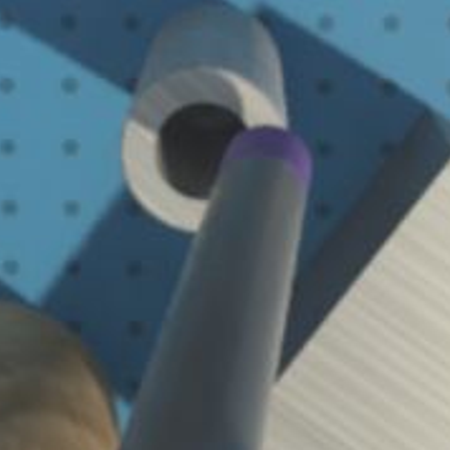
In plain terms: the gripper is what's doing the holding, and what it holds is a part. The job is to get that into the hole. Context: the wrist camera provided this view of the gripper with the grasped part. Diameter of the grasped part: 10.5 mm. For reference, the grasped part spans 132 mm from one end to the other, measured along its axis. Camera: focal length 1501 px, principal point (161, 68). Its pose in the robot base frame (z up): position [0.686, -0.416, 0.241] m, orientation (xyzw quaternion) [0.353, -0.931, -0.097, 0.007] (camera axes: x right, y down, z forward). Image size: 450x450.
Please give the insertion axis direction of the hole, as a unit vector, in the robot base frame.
[0.00, 0.00, -1.00]

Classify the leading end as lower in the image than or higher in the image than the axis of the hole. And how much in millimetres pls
higher, 0.5 mm

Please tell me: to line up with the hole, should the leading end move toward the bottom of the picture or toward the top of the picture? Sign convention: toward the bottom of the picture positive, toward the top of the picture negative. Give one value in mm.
0.5

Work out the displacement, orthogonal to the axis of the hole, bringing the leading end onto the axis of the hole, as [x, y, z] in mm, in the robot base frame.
[5.6, 5.7, 0.0]

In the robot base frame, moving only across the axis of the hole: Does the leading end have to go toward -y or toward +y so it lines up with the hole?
+y

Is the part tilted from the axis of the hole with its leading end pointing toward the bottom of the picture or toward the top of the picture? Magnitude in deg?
up, 3 deg

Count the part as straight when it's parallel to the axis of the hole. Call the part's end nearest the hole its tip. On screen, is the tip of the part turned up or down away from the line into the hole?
up

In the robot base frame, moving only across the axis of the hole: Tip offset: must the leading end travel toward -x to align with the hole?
no

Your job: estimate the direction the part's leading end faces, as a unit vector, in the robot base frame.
[-0.03, -0.10, -0.99]

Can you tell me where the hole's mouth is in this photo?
(204, 151)

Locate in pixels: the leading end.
(268, 163)

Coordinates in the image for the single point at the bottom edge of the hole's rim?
(204, 200)

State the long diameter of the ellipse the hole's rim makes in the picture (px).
102 px

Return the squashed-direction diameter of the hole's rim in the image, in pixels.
98 px

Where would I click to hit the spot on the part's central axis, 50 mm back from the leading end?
(223, 330)

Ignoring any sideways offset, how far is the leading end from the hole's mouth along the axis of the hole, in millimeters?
Can't tell exactly from nearly end-on: roughly 0 to 16 mm. A side view would settle it.

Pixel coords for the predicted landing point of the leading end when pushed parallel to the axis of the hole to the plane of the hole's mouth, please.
(267, 148)
